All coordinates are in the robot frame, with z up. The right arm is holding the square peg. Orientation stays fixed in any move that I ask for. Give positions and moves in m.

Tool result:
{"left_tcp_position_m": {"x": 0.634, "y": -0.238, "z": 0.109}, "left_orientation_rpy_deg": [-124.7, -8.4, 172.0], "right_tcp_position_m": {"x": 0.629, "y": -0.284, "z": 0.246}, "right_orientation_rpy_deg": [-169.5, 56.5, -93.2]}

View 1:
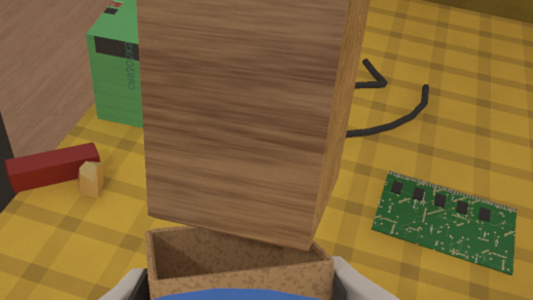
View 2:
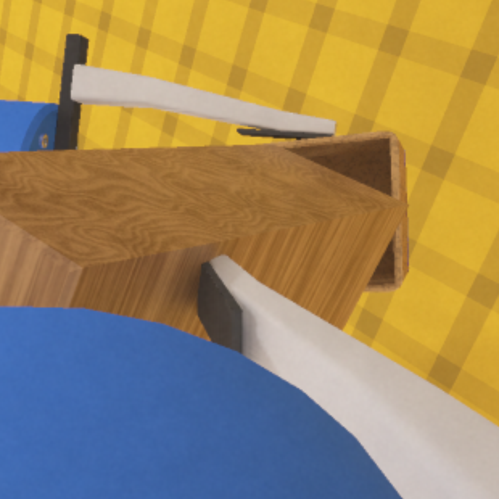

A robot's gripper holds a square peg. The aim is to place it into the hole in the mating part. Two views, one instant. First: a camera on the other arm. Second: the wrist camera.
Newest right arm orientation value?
[-169.5, 56.5, -93.2]
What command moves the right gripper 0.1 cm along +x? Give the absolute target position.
{"x": 0.630, "y": -0.284, "z": 0.246}
